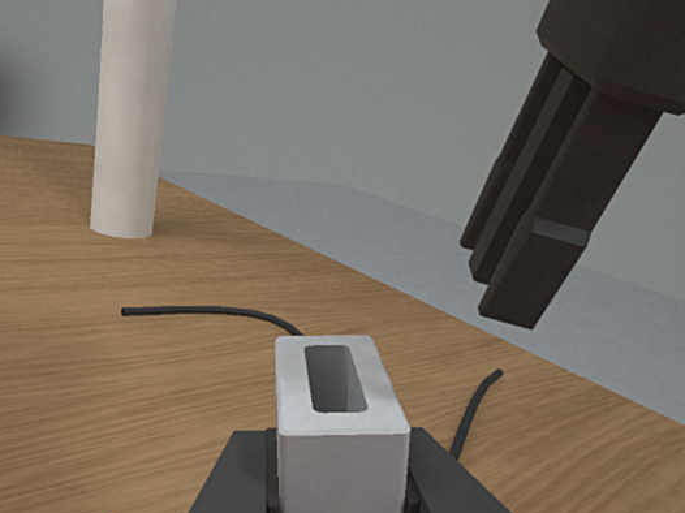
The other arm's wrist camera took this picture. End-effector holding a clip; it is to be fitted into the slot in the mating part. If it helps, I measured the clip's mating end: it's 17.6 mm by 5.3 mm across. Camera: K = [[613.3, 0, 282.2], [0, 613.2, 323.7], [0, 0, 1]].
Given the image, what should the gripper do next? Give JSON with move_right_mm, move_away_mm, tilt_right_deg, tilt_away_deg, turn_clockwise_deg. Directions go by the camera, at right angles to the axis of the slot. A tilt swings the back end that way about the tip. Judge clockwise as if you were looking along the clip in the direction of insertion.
{"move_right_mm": -16.8, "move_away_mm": 3.0, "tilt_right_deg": -17, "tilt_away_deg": 11, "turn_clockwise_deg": -7}
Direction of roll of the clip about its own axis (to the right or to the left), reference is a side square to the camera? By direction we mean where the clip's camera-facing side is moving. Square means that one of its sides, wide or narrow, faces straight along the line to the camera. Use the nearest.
Right
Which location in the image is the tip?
(492, 281)
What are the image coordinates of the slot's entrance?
(332, 375)
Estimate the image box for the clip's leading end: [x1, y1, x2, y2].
[458, 240, 533, 330]
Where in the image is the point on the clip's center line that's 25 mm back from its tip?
(626, 24)
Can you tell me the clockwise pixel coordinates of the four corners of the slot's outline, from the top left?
(303, 345), (348, 344), (369, 412), (313, 413)
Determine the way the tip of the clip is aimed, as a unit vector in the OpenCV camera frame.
[-0.24, 0.79, 0.57]
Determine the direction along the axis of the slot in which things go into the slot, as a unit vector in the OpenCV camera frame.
[0.00, 0.93, 0.37]
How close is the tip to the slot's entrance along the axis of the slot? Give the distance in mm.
14 mm
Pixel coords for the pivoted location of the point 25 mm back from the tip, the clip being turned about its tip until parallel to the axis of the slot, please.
(526, 12)
